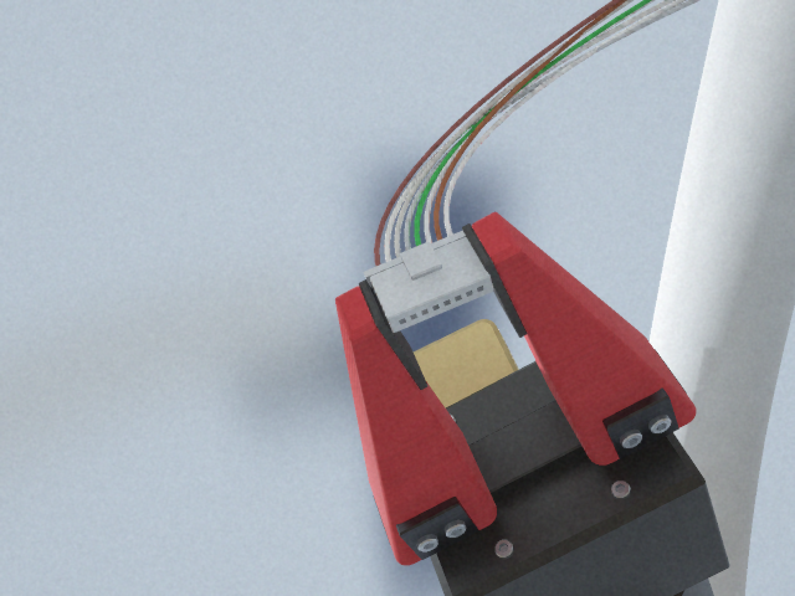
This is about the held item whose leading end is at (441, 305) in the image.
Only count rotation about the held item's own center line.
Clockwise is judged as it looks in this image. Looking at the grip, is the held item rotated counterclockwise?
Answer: no
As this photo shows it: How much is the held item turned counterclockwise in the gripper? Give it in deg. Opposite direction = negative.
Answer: -8
